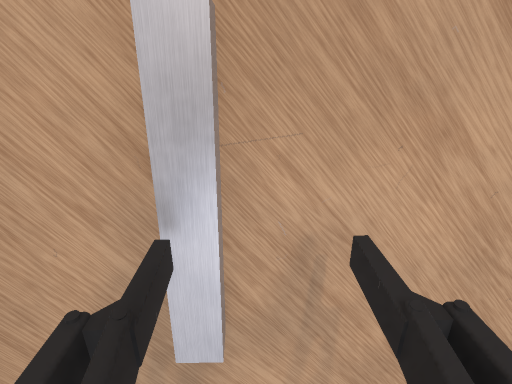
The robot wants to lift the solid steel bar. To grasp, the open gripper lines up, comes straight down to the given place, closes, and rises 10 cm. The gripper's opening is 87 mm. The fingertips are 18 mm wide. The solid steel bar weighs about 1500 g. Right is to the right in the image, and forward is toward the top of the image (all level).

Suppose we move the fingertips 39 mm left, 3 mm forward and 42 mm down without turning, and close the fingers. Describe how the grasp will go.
It's held firmly, and lifts cleanly.

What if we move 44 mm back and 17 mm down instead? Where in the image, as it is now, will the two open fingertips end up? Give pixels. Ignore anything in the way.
[186, 300] and [333, 296]

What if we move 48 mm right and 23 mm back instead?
[270, 290] and [436, 285]

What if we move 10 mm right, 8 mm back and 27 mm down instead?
[201, 239] and [351, 235]

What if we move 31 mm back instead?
[178, 304] and [344, 299]
